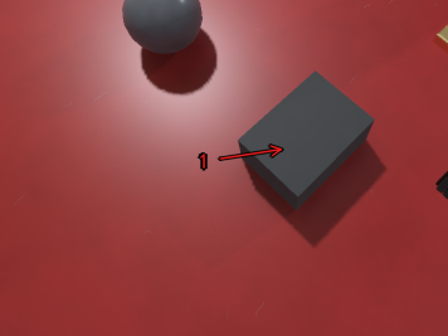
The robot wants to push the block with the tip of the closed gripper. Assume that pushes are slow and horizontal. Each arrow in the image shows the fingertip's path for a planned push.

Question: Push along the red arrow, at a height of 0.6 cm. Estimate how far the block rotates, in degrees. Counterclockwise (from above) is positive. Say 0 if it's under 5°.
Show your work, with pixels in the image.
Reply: The push goes from [220, 158] to [281, 149].
In the image, it goes mostly right.
The center of mass is at [305, 139]. Projected to the push's height, it's at [305, 145].
The push's line passes through the center of mass.
Pushing right, through the center of mass, slides it with almost no turn.
Answer: 0
